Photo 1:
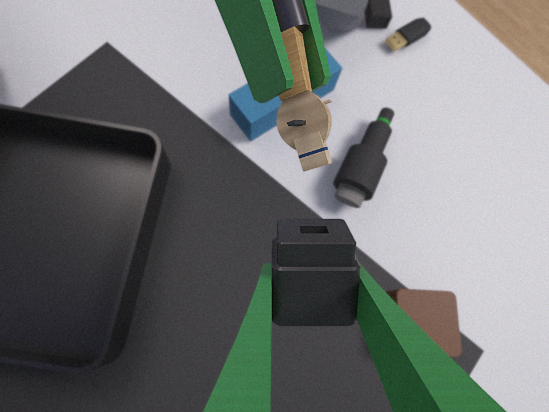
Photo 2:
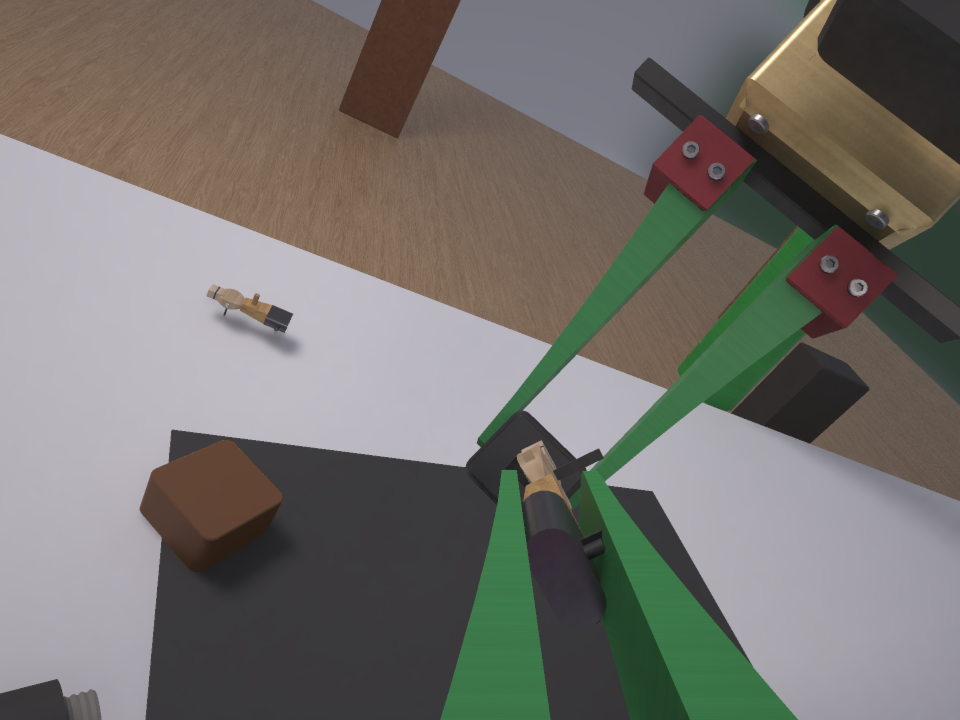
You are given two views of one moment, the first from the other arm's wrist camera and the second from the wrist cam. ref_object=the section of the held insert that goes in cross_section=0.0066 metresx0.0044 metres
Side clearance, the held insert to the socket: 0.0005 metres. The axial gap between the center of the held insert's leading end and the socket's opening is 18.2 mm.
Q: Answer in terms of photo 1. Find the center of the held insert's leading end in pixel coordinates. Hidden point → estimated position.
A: [317, 167]

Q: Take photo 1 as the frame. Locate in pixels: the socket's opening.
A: [313, 229]

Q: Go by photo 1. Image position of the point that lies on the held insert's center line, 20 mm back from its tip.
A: [294, 88]

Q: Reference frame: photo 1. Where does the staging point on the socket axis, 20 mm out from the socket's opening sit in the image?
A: [316, 157]

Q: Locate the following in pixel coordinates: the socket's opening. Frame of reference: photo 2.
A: [525, 471]

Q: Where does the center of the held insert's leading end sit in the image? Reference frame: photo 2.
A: [539, 458]

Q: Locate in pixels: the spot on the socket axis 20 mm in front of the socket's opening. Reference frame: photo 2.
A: [525, 472]

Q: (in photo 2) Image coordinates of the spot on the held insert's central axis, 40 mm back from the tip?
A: [562, 563]

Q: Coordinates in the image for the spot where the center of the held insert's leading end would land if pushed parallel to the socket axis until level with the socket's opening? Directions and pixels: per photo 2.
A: [537, 459]

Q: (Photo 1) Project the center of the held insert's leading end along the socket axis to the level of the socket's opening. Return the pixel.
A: [315, 235]

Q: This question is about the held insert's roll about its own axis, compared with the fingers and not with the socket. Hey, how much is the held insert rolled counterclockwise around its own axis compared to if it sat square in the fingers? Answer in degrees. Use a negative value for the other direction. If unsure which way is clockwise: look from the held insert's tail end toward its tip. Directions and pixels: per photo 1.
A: 28

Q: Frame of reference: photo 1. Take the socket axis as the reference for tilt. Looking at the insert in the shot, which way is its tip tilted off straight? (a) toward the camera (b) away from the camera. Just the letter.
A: a

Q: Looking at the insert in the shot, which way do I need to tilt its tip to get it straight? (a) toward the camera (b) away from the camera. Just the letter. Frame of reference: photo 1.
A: b

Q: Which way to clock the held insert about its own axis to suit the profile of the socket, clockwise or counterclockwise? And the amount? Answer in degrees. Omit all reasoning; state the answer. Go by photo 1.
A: Counterclockwise, 18°

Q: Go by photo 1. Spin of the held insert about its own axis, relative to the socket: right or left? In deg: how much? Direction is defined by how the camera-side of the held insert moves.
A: Left, 18°

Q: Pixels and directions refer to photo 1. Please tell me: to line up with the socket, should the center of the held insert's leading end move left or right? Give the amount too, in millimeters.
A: Left, 0.4 mm

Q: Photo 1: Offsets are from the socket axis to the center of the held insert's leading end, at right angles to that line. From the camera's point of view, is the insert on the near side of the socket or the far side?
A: The near side.

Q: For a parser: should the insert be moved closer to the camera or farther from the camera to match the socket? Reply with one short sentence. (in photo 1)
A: It should be moved farther from the camera.

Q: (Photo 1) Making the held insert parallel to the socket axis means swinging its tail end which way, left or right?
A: Right
